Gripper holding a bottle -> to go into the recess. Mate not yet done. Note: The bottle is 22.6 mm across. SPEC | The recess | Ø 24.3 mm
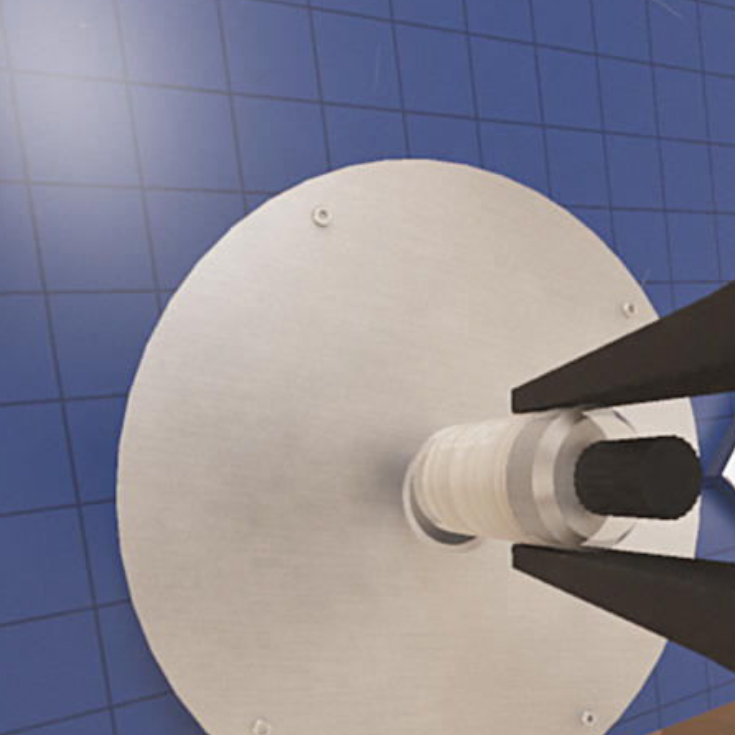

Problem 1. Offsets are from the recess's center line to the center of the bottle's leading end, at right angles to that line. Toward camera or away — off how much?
7 mm toward the camera.
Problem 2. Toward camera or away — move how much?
7 mm away from the camera.
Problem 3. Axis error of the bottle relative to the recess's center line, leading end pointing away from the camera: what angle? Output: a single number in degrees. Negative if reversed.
0
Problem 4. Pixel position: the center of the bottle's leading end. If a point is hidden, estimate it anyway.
[456, 479]
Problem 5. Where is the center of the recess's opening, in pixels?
[457, 494]
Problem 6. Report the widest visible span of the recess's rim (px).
103
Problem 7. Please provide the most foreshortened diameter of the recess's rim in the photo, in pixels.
89
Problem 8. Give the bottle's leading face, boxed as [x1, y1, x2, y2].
[417, 436, 492, 522]
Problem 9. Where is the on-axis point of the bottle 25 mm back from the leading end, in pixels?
[529, 478]
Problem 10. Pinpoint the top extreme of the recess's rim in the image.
[457, 442]
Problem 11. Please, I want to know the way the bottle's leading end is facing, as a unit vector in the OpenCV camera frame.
[-0.37, -0.01, 0.93]
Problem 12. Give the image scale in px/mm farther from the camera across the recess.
3.7
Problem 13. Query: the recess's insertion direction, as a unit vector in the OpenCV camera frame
[-0.37, -0.01, 0.93]
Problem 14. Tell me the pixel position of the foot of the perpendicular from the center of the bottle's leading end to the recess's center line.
[481, 495]
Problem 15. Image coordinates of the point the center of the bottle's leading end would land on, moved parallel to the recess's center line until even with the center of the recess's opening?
[432, 479]
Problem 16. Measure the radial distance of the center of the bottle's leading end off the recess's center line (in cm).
0.7
